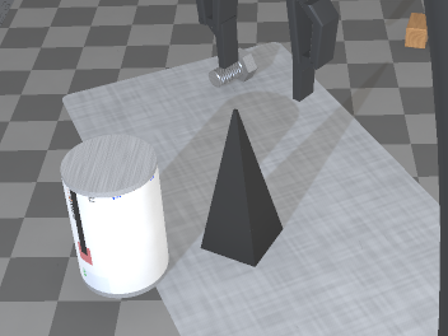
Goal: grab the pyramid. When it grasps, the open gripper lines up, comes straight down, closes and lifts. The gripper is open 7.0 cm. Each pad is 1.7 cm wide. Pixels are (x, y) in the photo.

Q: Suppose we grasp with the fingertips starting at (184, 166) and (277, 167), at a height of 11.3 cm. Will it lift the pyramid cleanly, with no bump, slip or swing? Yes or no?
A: No
